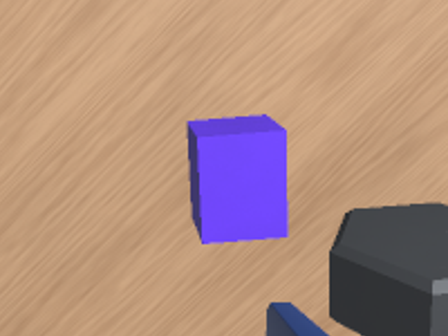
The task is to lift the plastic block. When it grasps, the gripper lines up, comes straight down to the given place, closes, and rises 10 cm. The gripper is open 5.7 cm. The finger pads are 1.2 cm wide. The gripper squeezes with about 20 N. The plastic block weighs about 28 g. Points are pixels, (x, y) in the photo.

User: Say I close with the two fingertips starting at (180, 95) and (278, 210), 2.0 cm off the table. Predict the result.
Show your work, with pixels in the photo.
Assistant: Way in: a finger hits the plastic block at (273, 223).
Answer: A finger hits the plastic block on the way in.
